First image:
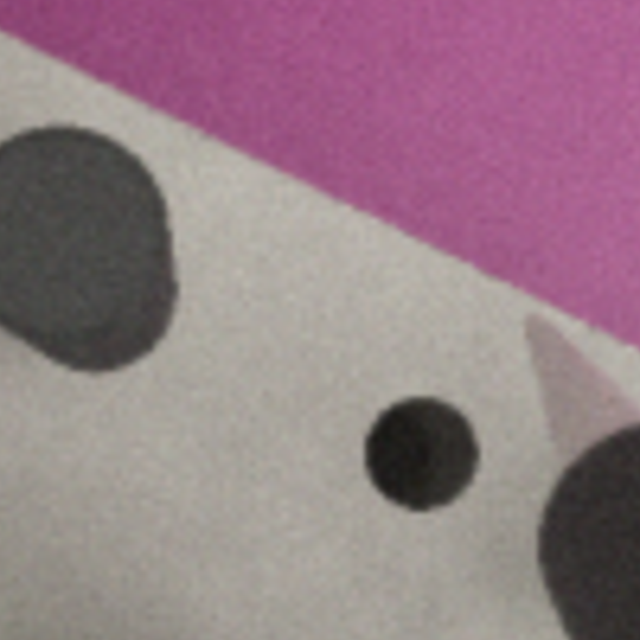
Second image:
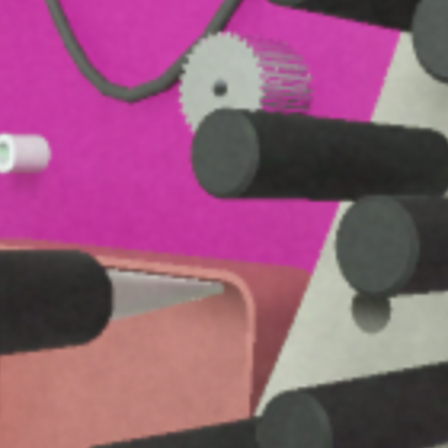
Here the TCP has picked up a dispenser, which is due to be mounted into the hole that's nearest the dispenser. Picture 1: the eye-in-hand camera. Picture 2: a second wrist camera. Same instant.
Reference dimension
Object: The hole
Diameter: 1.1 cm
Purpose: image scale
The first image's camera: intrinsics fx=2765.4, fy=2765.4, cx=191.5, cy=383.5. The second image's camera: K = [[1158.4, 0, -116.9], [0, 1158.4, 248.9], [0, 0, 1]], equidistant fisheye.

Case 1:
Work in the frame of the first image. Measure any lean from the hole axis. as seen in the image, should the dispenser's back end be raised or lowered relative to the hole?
it should be raised.
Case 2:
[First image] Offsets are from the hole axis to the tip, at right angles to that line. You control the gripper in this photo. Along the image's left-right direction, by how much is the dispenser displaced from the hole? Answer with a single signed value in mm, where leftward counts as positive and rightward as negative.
-6.0 mm
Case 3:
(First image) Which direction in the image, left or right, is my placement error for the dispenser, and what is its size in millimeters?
Right, 6.0 mm
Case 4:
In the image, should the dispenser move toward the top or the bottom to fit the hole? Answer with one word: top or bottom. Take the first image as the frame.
bottom
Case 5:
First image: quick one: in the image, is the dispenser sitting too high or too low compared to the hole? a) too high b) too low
a
